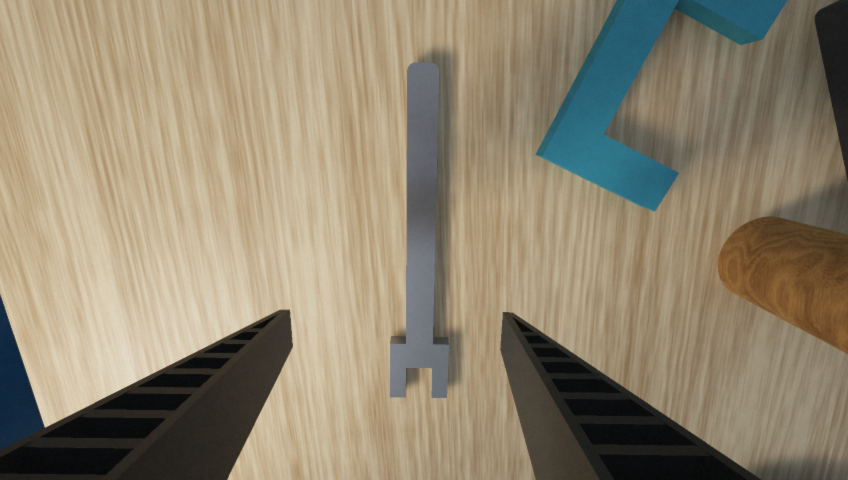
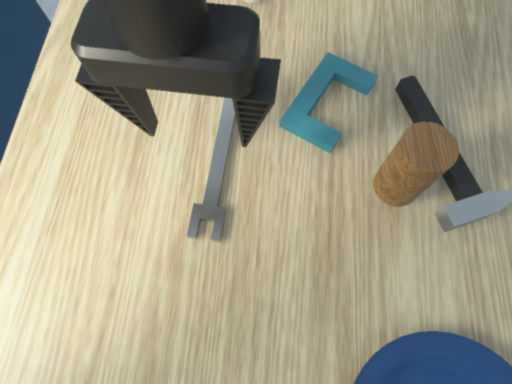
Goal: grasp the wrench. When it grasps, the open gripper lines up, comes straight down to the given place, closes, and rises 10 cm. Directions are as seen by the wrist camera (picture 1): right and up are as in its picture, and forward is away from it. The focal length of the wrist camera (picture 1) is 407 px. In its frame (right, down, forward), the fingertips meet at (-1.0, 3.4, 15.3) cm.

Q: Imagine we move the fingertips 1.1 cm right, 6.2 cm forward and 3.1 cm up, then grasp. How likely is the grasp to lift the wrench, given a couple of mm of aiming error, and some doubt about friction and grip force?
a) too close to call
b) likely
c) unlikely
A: a

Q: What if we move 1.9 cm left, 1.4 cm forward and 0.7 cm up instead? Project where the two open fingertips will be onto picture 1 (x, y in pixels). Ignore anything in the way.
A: (255, 302) and (447, 305)

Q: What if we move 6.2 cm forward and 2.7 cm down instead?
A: (329, 353) and (479, 355)
